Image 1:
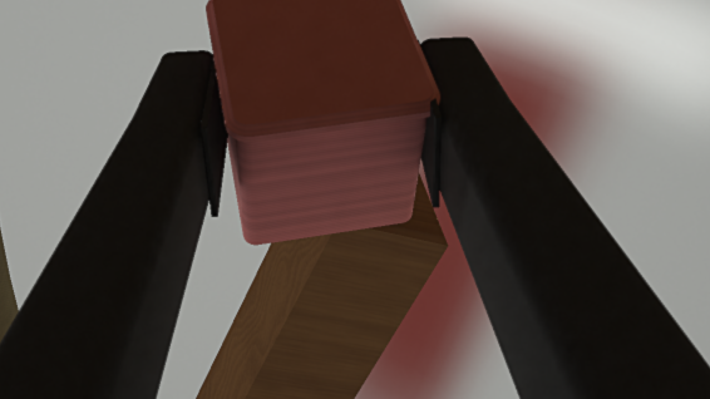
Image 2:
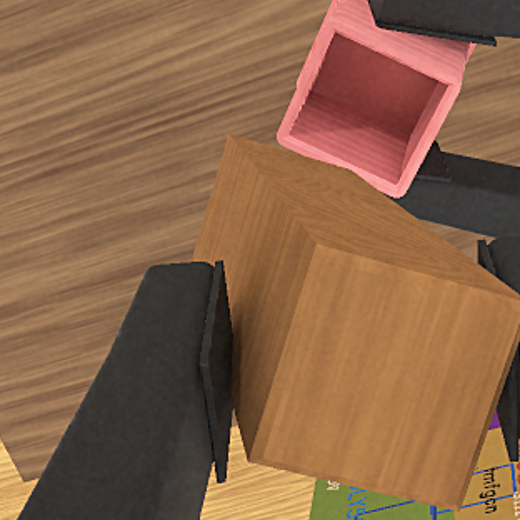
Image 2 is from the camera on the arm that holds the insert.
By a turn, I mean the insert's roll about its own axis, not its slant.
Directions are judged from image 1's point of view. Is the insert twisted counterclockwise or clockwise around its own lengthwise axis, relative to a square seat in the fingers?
Counterclockwise
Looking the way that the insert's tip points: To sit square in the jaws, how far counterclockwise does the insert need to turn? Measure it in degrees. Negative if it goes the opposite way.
+22
